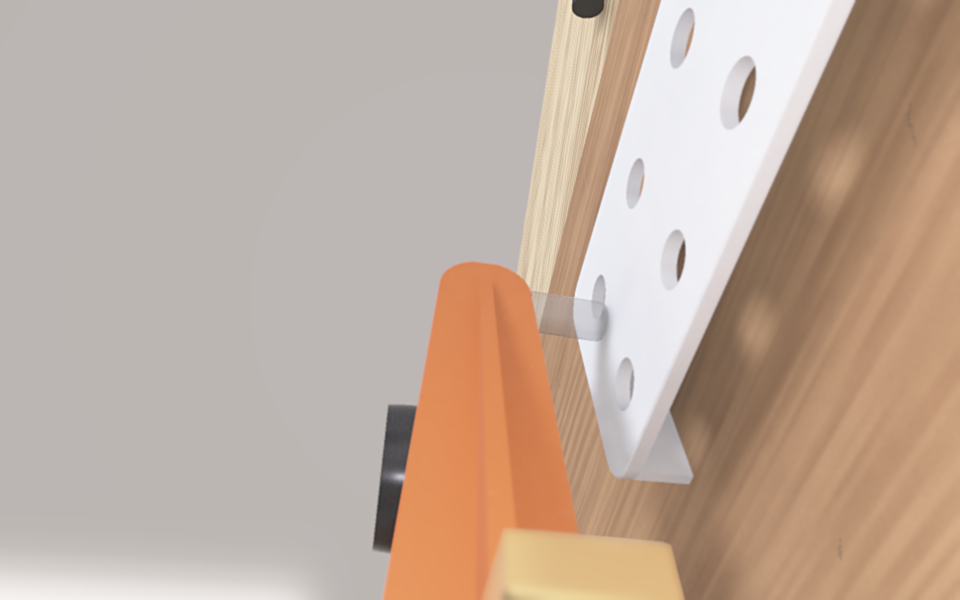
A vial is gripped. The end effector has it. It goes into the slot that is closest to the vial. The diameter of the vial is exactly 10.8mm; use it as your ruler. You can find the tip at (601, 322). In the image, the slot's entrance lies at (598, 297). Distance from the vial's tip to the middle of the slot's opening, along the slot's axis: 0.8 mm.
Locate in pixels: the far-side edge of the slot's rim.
(591, 296)
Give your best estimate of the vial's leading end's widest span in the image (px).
36
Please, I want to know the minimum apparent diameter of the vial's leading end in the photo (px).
12
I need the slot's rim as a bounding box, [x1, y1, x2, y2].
[591, 274, 605, 319]
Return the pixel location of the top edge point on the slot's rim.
(600, 274)
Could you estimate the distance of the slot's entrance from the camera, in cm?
19.2 cm
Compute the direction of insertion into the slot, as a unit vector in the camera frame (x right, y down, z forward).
[0.99, 0.11, 0.12]
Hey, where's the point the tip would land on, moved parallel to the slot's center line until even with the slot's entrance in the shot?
(604, 322)
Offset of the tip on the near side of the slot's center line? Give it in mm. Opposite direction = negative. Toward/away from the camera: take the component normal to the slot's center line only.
8.3
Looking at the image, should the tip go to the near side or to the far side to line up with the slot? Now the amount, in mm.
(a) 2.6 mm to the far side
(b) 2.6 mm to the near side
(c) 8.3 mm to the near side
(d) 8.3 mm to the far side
d
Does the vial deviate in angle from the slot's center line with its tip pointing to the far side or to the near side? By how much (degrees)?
2° to the far side
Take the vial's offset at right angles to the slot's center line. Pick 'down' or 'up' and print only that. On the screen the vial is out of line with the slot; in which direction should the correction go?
up
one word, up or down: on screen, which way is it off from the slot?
down
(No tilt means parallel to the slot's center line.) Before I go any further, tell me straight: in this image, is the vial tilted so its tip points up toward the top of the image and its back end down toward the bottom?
No
